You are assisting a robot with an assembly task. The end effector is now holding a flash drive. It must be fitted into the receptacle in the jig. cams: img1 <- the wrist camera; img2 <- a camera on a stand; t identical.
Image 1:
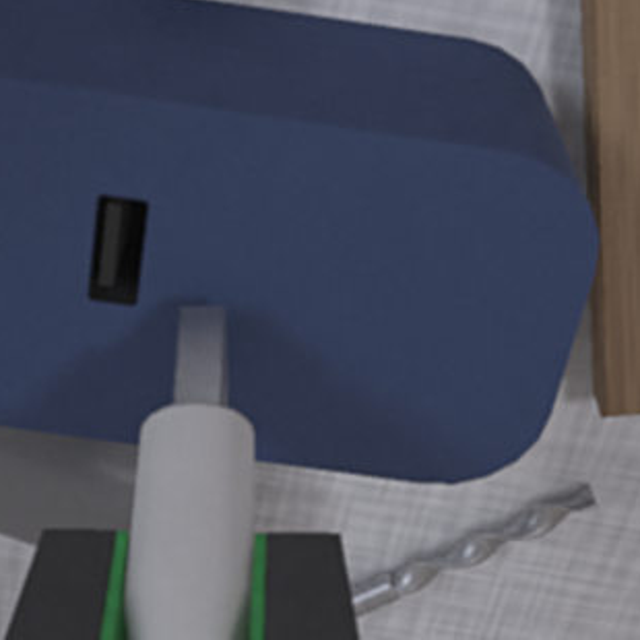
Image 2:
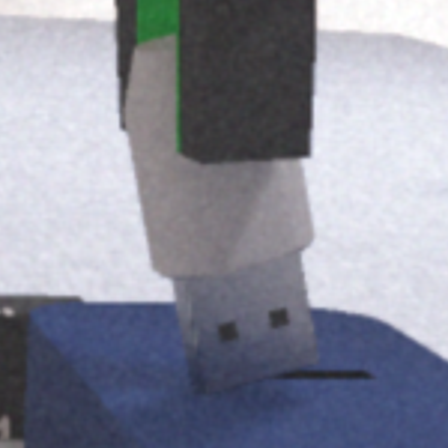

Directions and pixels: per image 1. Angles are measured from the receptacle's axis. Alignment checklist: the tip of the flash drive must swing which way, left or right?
right
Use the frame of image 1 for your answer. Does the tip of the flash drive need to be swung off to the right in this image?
Yes.
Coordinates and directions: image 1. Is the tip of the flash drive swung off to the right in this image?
No.
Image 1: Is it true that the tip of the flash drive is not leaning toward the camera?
No
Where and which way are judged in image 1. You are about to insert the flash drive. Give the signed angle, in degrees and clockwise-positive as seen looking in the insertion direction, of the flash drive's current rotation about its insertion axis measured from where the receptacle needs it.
-8°
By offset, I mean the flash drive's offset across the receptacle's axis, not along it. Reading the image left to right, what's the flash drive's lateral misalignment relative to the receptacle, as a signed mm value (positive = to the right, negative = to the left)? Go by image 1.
+10.3 mm
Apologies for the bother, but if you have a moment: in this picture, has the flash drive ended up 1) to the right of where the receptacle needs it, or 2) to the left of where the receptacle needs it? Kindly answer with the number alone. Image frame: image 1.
1
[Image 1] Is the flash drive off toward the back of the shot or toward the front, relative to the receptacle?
Toward the back
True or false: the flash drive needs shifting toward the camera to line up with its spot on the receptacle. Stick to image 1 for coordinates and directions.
True
